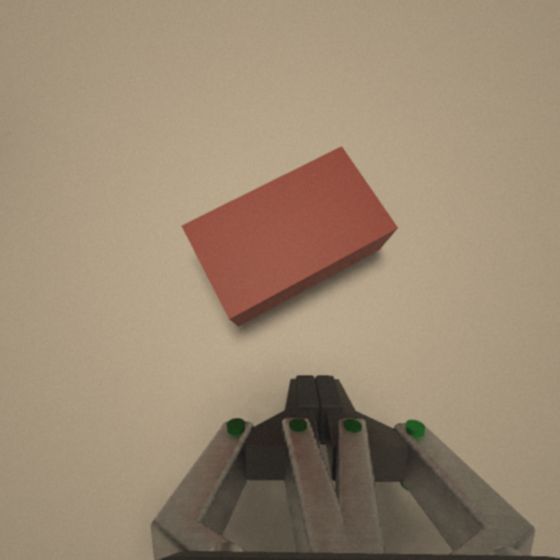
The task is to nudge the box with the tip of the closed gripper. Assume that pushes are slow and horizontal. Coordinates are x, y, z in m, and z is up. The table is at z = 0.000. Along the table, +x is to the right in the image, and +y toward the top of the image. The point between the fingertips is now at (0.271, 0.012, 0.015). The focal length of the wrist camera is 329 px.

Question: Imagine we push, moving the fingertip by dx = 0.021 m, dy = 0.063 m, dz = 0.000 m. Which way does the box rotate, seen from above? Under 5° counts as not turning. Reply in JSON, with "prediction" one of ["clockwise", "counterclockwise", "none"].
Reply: {"prediction": "counterclockwise"}

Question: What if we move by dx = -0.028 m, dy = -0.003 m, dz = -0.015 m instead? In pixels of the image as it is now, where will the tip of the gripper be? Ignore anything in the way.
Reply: (235, 397)
